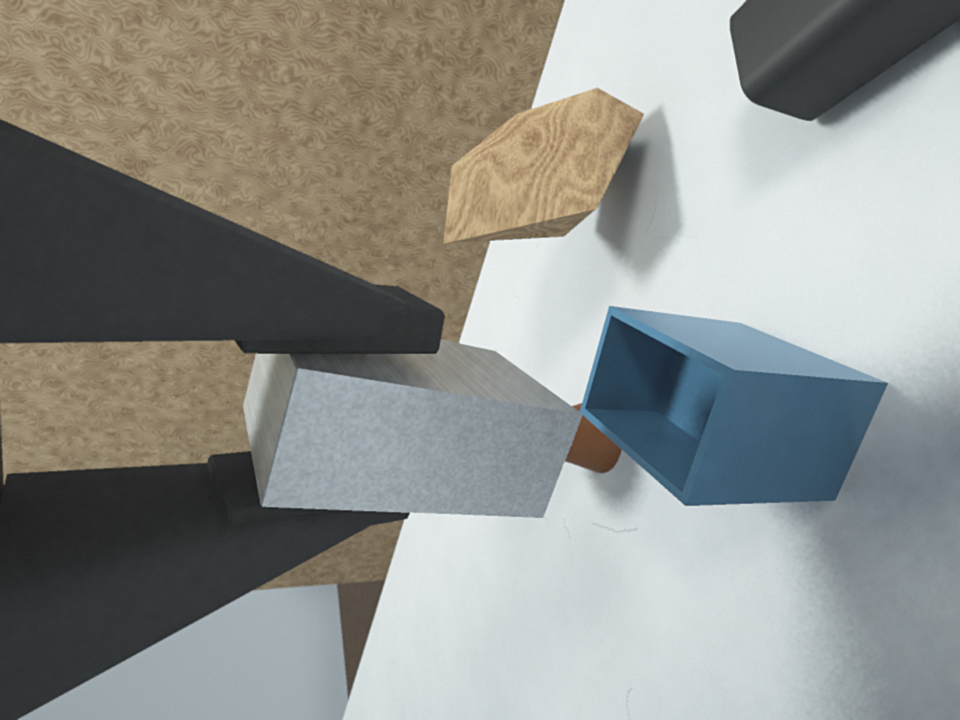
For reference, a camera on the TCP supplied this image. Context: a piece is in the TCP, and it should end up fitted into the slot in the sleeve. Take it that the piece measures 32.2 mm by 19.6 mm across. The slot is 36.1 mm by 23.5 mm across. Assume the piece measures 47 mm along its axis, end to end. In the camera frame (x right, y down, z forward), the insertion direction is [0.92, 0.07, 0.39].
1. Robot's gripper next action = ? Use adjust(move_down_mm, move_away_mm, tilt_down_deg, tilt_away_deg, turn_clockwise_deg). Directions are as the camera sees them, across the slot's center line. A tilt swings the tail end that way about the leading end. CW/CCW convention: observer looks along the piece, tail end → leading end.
adjust(-7.2, -2.8, 5, 8, 2)
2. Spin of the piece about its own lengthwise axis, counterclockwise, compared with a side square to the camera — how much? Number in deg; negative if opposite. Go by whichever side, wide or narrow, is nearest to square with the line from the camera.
-21
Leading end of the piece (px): (517, 425)
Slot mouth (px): (642, 394)
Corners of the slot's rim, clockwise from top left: (611, 315), (723, 375), (682, 492), (584, 408)
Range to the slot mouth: 12.3 cm
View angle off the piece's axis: 56°
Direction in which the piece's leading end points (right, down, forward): [0.85, 0.17, 0.49]
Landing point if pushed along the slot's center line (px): (633, 429)
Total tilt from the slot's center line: 9°
